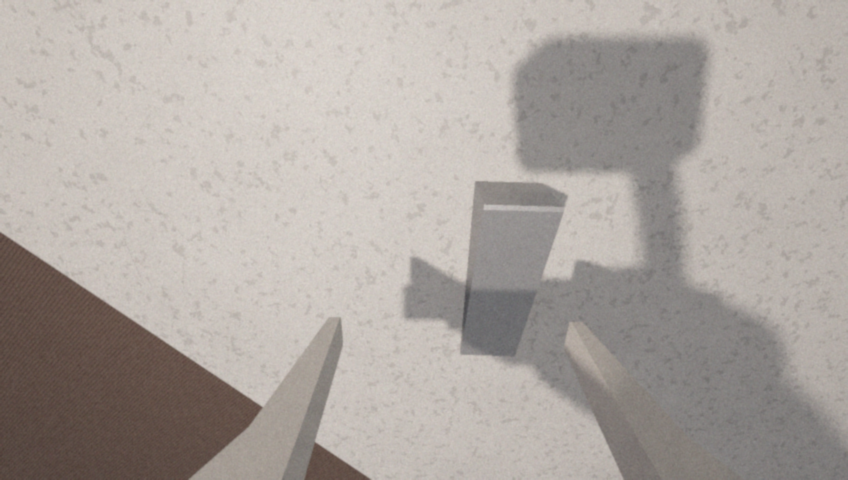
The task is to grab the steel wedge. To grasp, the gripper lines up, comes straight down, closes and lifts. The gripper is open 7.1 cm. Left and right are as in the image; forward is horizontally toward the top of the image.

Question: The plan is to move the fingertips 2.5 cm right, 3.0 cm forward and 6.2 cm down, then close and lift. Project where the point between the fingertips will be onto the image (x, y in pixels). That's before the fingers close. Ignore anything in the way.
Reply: (507, 184)

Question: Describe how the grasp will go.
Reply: It's held firmly, and lifts cleanly.

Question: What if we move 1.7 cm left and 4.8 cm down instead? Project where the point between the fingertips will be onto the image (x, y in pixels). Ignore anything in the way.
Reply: (408, 259)

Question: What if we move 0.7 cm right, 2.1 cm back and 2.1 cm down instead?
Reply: (467, 341)

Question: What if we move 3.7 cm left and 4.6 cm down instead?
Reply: (361, 261)

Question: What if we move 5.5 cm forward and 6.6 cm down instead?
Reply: (449, 119)
